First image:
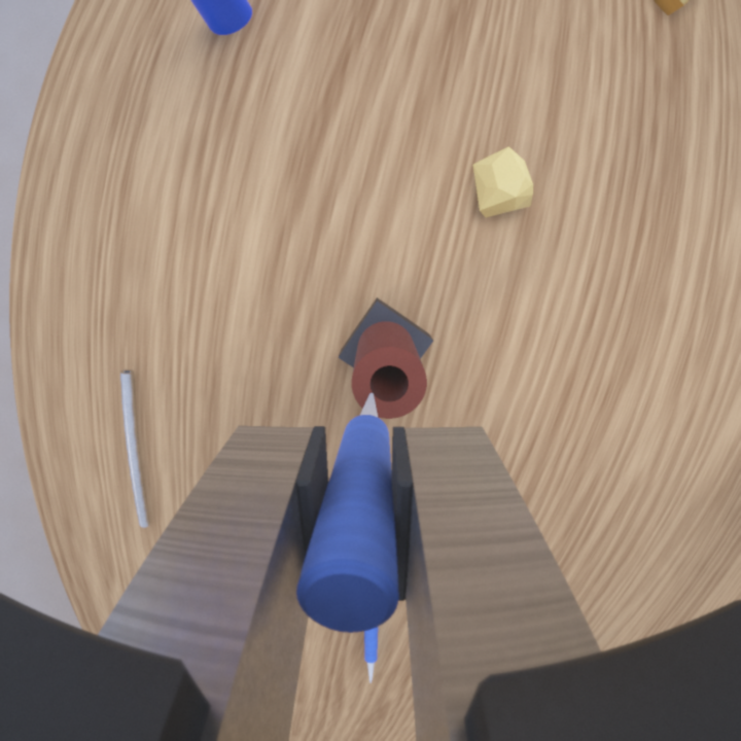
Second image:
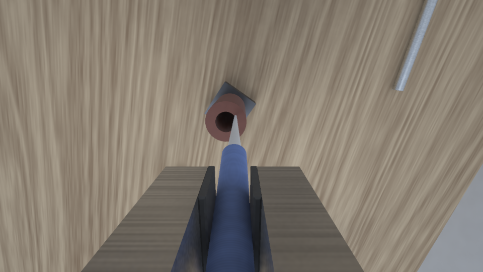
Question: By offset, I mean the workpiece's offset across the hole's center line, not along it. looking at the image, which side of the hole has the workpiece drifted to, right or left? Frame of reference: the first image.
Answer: left
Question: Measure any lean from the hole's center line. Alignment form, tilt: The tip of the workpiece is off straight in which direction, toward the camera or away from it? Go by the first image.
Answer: The tip is off straight by 9° away from the camera.
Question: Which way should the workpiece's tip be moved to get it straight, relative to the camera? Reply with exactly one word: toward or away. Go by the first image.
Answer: toward
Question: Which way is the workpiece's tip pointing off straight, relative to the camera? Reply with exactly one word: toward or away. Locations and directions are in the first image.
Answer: away
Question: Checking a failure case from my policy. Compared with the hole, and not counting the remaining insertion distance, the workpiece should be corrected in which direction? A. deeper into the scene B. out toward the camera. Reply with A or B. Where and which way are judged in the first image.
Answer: B
